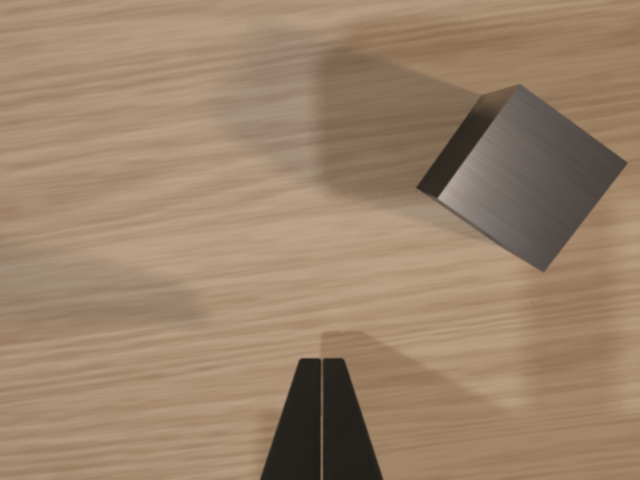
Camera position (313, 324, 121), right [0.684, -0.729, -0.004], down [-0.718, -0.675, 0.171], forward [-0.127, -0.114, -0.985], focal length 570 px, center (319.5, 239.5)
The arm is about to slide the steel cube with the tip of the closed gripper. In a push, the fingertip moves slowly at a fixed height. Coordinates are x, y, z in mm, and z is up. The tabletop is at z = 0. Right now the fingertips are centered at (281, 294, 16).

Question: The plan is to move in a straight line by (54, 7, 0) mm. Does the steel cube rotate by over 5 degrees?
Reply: Yes

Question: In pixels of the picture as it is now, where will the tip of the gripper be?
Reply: (498, 144)

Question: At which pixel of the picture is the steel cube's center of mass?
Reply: (510, 176)
